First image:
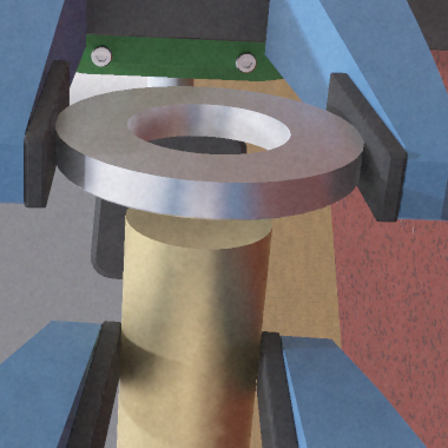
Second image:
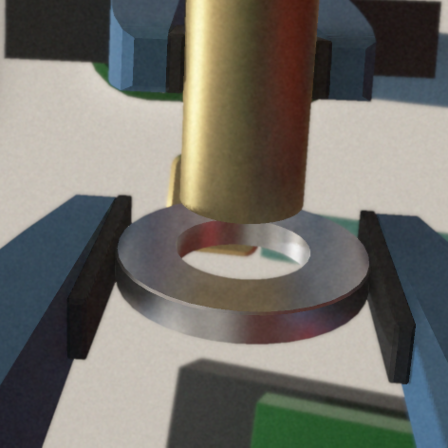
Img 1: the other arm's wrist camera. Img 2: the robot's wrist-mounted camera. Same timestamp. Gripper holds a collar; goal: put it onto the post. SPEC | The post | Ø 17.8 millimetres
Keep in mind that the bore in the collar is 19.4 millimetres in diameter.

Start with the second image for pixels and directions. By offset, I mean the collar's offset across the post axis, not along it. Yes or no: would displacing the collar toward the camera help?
No

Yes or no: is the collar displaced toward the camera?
Yes

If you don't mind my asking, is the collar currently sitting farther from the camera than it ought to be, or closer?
closer
